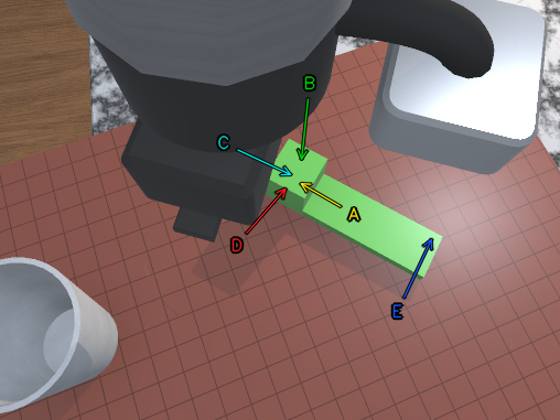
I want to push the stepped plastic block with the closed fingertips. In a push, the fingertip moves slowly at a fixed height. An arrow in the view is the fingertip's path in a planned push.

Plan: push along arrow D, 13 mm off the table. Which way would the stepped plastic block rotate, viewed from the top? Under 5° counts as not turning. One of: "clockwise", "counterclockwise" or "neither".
clockwise
